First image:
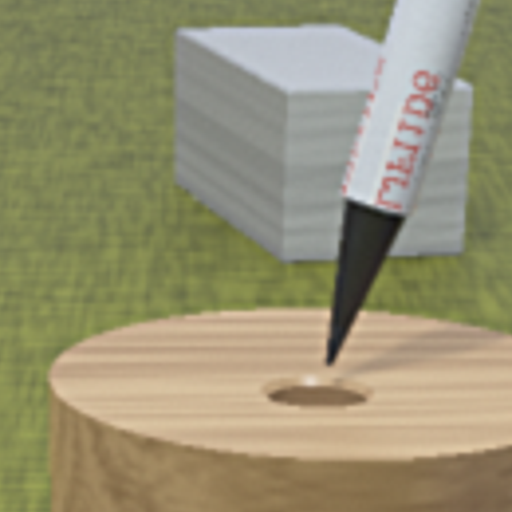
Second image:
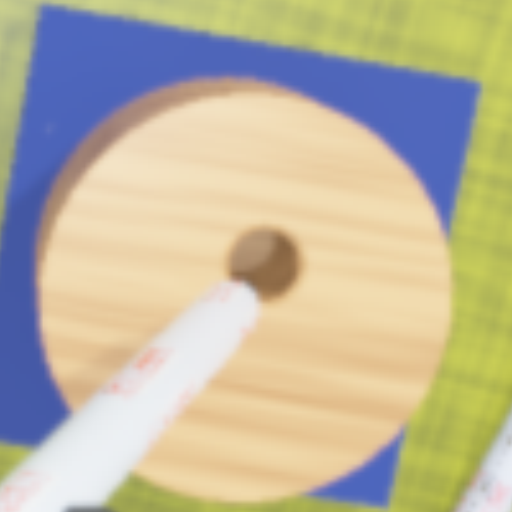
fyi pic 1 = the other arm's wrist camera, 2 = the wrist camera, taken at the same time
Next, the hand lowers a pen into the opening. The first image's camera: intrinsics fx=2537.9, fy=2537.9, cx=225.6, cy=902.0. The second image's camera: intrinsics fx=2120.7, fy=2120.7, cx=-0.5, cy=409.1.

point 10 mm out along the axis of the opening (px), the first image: x=321, y=293

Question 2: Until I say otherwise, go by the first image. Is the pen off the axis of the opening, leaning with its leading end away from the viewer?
no

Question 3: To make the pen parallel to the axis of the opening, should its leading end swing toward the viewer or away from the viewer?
away
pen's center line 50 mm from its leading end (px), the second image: x=178, y=363

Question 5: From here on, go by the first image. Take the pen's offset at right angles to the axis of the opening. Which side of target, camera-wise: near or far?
Far.

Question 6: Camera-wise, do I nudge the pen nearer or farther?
nearer
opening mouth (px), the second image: x=264, y=266
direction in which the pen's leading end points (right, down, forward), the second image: [0.28, -0.23, 0.93]
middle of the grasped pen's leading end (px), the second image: x=250, y=287
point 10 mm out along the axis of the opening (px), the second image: x=273, y=277
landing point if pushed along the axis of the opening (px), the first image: x=327, y=383
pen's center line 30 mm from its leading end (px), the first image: x=418, y=68
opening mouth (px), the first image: x=317, y=391

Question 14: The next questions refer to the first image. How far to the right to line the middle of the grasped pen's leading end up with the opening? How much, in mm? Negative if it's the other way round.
-1.0

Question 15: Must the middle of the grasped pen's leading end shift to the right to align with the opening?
no
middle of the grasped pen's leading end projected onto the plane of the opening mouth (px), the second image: x=248, y=285
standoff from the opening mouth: 1.9 mm

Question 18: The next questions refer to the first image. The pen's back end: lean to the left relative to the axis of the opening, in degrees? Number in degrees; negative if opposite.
-14.7

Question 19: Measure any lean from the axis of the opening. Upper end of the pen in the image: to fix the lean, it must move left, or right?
left
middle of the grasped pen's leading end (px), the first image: x=328, y=365

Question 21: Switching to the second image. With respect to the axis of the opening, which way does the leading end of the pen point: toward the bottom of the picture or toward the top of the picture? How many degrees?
up, 1.2°
